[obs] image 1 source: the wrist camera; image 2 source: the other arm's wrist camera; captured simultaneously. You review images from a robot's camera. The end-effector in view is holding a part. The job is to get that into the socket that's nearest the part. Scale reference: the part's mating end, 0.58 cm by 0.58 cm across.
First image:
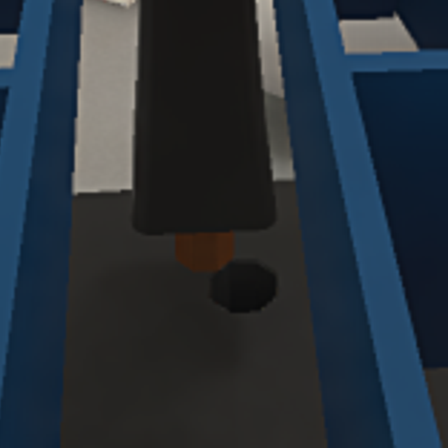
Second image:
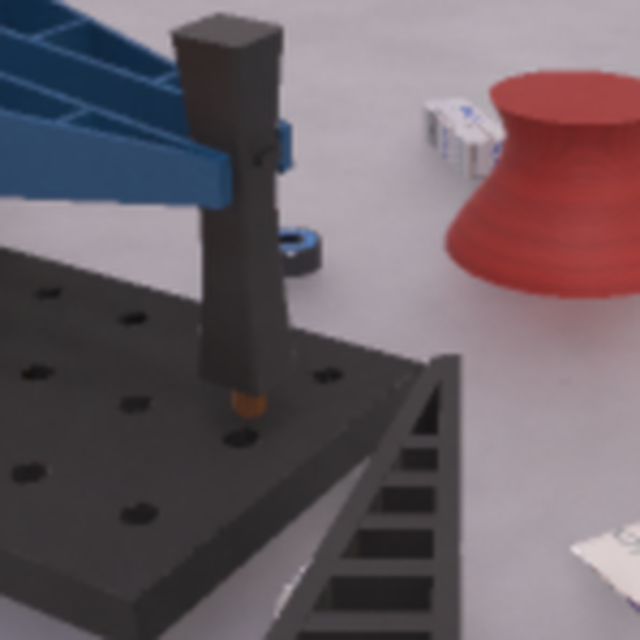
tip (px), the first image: [204, 251]
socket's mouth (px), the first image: [243, 285]
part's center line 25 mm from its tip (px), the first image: [197, 39]
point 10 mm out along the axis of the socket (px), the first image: [239, 206]
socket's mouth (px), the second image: [240, 437]
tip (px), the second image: [250, 409]
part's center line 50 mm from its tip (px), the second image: [236, 174]
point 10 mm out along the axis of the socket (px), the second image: [237, 393]
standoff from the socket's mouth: 5 mm
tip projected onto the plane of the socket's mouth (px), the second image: [252, 429]
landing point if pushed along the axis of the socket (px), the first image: [206, 287]
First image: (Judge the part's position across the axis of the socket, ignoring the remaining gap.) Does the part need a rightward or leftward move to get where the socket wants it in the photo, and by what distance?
Rightward, 4 mm
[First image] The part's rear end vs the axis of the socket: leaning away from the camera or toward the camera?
away
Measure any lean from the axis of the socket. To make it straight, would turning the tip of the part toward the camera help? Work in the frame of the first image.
No
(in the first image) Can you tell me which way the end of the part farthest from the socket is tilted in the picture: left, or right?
Right
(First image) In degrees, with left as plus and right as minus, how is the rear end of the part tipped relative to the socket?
-2°
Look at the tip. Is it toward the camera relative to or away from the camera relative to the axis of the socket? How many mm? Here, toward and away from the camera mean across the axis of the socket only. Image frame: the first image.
0 mm
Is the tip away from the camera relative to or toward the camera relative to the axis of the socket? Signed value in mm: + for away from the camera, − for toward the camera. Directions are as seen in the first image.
0
